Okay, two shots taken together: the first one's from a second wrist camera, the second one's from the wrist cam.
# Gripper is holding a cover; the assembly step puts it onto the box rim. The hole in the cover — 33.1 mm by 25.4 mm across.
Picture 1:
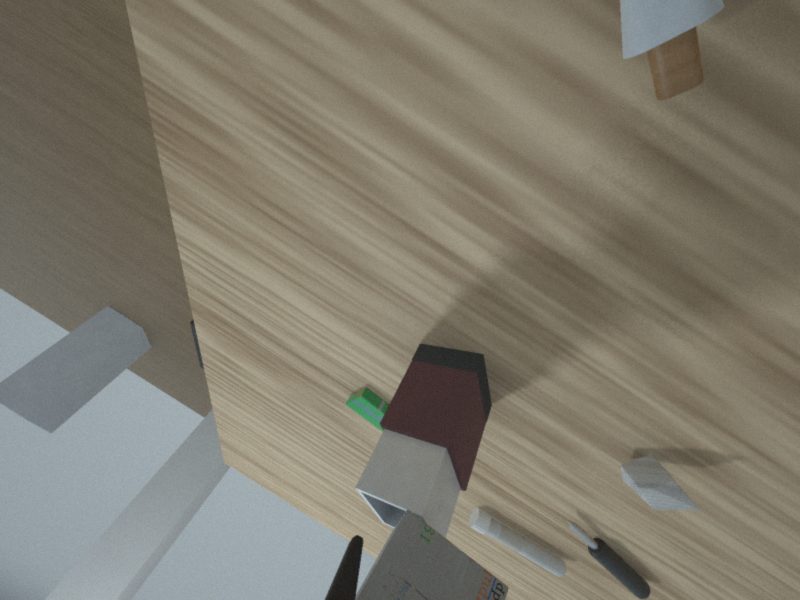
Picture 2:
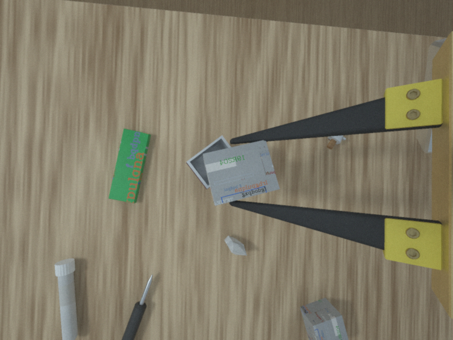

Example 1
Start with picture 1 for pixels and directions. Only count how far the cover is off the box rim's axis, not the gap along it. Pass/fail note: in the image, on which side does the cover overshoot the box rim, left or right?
Right
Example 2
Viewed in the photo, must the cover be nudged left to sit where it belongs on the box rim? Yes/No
Yes
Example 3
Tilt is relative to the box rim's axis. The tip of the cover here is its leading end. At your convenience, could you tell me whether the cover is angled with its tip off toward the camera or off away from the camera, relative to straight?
Away
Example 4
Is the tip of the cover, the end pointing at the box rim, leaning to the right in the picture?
Yes
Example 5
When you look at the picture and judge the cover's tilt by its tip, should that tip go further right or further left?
The tip should go further left.
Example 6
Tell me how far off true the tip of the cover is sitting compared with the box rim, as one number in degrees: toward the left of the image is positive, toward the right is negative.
-8.5°
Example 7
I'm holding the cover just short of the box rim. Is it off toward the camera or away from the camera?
It's off toward the camera.
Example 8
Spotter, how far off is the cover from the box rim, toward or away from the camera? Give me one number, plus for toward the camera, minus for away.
+9.9 mm
